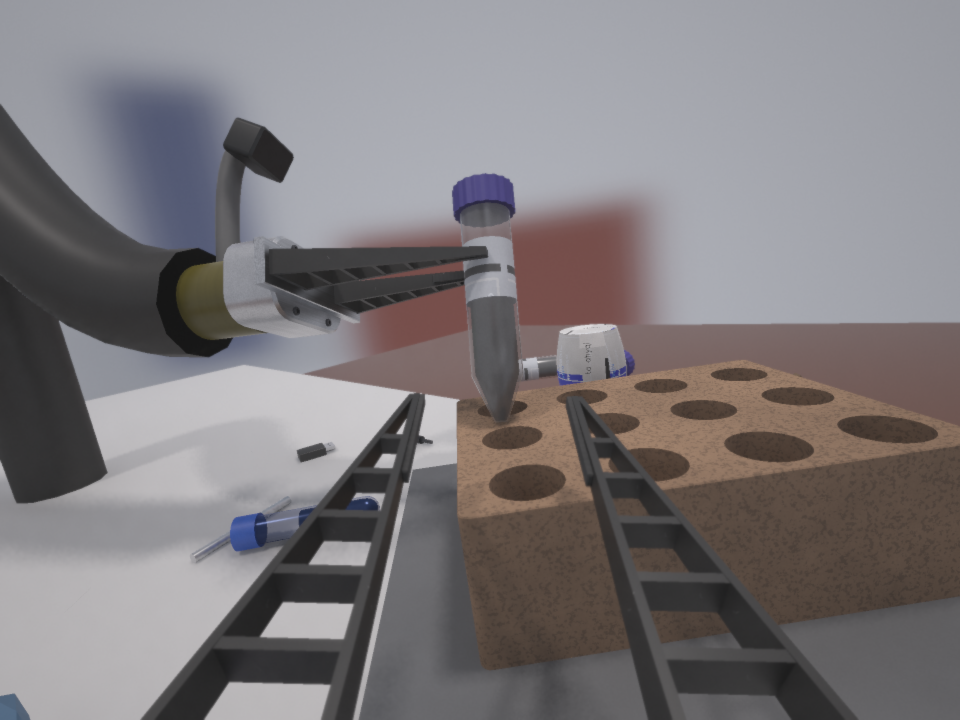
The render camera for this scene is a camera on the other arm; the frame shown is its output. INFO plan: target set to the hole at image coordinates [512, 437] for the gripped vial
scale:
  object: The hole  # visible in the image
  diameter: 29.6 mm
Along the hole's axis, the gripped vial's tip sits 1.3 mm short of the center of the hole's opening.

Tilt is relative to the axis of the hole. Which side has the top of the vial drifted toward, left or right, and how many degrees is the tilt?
Right, 3°

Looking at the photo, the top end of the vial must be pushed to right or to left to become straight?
left

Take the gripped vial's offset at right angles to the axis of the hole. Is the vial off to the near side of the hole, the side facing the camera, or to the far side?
far

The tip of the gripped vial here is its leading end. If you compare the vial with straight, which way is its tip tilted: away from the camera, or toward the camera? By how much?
Toward the camera, 19 degrees
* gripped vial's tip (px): (501, 422)
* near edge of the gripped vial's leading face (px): (501, 422)
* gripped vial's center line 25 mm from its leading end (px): (497, 375)
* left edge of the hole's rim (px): (481, 440)
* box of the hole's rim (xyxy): [482, 426, 542, 449]
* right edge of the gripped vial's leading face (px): (507, 421)
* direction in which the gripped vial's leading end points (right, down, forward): [0.08, 0.99, -0.13]
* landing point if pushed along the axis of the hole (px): (501, 424)
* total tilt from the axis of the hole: 19°
